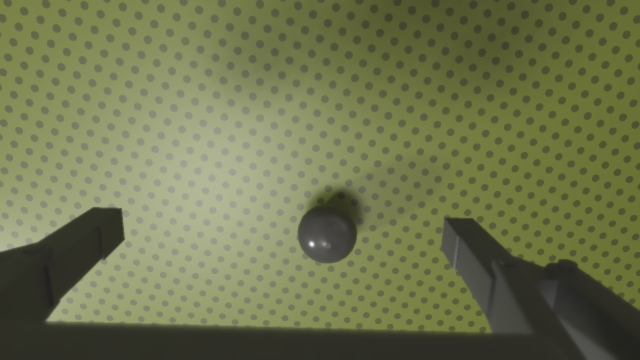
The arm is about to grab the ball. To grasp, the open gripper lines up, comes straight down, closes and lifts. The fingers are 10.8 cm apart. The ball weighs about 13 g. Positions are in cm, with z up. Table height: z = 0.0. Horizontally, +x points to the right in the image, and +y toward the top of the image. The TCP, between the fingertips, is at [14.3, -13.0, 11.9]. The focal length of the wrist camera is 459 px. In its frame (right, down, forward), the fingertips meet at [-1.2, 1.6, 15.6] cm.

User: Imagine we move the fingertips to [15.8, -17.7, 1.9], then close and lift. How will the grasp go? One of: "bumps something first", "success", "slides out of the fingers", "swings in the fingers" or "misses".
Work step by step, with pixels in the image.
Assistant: Open fingertips: [230, 235] and [417, 240]
Their height above the table: 1.9 cm
Way in: clear.
The fingers overlap it by 1.5 cm from their tips.
Width at the pads: 3.4 cm
Once gripped, the pads press on it about 10° from head-on.
Weight: about 13 g
Center of mass: [327, 233], 0.2 cm horizontally from the middle of where it's gripped
The pads can hold that.
Answer: success

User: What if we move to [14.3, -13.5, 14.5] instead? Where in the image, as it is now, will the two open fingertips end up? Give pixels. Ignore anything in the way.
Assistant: [89, 273] and [464, 283]

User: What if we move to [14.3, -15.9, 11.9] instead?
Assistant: [133, 298] and [436, 306]
